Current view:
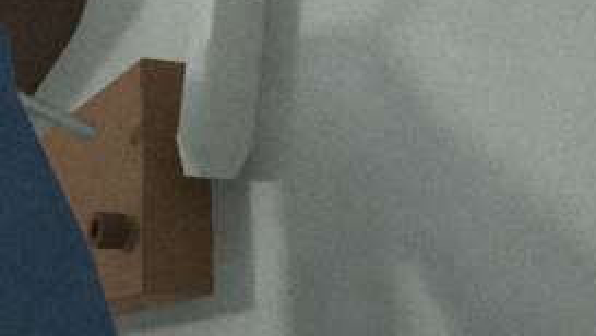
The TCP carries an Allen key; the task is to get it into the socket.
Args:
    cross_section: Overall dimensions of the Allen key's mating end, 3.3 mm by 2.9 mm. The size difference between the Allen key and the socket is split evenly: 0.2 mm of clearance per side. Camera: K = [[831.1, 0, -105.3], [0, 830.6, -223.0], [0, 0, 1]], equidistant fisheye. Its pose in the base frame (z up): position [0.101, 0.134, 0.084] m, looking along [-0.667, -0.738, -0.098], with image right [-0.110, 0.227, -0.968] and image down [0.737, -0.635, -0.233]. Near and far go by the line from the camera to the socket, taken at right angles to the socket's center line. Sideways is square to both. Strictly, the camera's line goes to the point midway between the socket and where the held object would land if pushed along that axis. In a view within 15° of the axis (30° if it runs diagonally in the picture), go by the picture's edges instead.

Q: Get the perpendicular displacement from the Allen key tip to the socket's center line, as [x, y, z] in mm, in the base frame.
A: [18.2, -0.2, 0.0]

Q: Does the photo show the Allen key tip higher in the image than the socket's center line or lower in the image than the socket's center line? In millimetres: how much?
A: Higher, 18 mm

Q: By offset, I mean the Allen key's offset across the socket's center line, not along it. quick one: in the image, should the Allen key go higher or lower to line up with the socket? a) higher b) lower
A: b

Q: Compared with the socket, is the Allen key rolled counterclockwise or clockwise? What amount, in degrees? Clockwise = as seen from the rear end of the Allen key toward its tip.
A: Can't tell exactly from this view: probably between 5.0 deg clockwise and 53.0 deg counterclockwise. I'd look again from closer, or from another side.

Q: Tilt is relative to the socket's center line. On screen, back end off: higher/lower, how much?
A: Higher, 17.7°

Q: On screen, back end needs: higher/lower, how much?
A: Lower, 17.7°

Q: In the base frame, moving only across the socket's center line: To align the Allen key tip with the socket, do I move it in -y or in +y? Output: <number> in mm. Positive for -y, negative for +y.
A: 0

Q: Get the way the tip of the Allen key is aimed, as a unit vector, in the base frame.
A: [0.33, 0.05, -0.94]

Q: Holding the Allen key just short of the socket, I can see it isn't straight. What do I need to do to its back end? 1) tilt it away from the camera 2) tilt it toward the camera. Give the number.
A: 2

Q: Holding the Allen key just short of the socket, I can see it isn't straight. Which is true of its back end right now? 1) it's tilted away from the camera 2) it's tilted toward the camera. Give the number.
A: 1

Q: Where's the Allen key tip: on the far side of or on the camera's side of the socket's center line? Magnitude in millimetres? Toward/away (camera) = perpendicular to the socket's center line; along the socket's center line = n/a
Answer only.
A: Far side, 5 mm

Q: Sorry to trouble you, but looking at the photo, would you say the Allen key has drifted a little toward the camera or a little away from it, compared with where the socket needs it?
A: away
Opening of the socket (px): [95, 229]
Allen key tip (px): [94, 134]
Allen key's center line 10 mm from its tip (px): [46, 112]
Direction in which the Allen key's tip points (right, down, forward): [0.89, 0.43, -0.16]

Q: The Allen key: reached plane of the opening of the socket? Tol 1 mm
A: Yes
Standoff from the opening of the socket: 1 mm
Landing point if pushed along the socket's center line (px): [97, 134]
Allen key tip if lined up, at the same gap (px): [92, 229]
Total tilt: 19.4 deg
